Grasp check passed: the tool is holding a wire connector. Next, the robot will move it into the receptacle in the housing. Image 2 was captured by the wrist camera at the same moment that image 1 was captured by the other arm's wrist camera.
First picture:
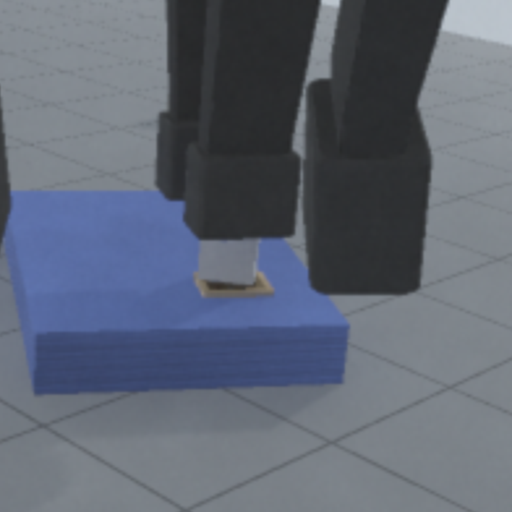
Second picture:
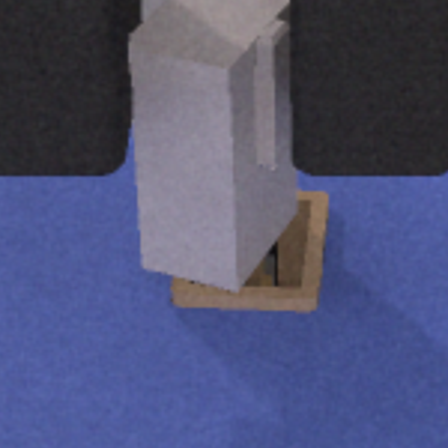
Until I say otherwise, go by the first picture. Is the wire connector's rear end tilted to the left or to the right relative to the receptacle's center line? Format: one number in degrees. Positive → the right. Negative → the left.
0
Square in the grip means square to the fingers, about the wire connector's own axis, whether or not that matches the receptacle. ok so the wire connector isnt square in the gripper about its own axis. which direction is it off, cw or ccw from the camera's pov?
cw
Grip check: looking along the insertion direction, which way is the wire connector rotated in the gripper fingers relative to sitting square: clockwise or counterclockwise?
Clockwise
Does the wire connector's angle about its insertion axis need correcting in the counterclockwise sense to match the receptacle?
Yes.
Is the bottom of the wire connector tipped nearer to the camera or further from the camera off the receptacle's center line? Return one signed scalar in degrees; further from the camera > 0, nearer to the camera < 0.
0
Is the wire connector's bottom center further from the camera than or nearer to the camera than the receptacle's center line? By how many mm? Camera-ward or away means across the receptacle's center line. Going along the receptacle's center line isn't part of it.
further, 2.0 mm
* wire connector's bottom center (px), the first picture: [227, 276]
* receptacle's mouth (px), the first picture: [233, 281]
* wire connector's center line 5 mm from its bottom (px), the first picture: [229, 251]
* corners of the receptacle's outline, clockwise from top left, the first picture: [200, 274], [256, 273], [266, 288], [209, 289]
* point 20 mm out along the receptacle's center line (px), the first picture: [241, 179]
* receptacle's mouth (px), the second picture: [252, 240]
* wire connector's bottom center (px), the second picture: [221, 243]
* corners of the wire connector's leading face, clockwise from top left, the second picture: [206, 194], [296, 216], [237, 295], [142, 270]
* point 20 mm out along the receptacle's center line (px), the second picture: [246, 1]
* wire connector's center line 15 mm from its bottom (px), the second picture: [214, 66]
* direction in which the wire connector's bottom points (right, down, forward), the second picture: [0.00, 0.84, 0.55]
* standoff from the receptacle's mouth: 0.2 mm
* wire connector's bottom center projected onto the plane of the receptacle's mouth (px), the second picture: [221, 244]
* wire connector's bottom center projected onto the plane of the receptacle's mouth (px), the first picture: [227, 277]
